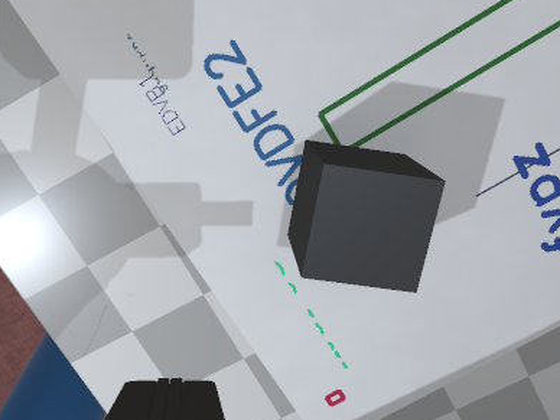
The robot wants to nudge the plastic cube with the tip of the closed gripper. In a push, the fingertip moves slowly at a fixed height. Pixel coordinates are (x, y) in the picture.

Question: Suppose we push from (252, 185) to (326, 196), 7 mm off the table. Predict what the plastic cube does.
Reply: It slides along with almost no turn.
